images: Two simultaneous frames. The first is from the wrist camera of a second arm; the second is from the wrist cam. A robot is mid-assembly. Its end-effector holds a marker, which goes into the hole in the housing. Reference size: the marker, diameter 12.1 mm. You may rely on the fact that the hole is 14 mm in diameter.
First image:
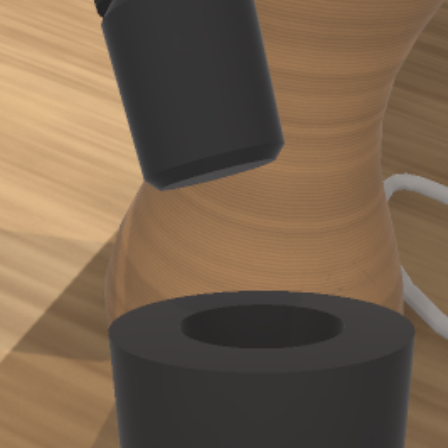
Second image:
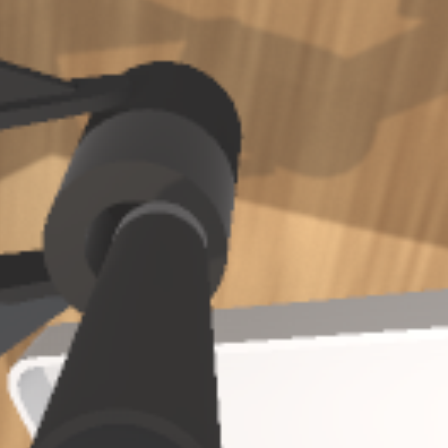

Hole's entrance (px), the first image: [261, 324]
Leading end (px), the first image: [217, 175]
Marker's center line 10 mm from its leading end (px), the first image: [184, 40]
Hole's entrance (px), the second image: [134, 248]
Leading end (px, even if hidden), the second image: [160, 247]
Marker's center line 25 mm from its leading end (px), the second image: [155, 278]
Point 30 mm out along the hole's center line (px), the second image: [108, 346]
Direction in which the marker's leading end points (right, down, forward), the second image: [0.02, -0.18, 0.98]
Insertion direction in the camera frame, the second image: [0.09, -0.42, 0.90]
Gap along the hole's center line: 11.1 mm
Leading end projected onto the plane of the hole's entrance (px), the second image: [167, 216]
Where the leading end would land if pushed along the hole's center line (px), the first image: [221, 308]

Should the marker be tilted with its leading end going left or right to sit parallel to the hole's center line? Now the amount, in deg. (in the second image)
0°

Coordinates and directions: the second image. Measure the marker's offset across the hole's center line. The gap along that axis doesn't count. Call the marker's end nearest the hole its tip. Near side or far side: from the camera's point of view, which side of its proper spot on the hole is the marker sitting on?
Near side

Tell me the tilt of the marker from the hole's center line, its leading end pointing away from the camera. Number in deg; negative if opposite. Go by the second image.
16

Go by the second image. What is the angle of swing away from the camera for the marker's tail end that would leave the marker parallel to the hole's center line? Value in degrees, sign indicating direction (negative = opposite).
16

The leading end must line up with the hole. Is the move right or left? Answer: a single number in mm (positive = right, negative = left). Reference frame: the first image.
3.5

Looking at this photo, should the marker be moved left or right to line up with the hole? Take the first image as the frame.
It should be moved right.

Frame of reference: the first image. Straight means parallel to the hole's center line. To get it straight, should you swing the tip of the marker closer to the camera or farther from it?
farther

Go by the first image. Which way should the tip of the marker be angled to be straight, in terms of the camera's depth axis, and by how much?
Away from the camera, 8°
